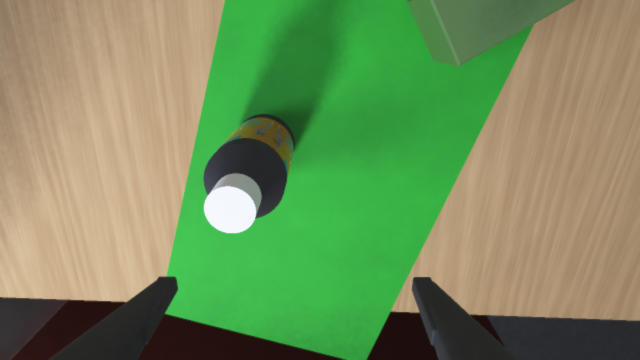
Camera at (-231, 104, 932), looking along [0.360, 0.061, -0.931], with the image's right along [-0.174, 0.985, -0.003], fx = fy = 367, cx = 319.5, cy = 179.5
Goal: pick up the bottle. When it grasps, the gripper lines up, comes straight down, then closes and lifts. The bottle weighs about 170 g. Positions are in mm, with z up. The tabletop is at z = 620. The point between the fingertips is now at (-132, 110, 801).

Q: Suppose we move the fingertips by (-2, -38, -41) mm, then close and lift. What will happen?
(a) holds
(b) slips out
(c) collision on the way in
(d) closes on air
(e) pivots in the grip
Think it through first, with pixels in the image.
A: Open fingertips: (133, 220) and (324, 220)
Their height above the table: 140 mm
Way in: clear.
Between the pads: nothing. They close 7 mm short of it.
Answer: d

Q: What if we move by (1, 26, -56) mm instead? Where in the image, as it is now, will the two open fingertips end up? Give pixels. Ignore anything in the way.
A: (258, 231) and (433, 231)

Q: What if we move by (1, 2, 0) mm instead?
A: (183, 286) and (416, 287)

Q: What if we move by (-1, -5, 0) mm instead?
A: (166, 280) and (402, 280)

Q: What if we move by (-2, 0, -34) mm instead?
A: (202, 239) and (397, 239)

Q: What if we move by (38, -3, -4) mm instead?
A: (171, 340) and (382, 341)
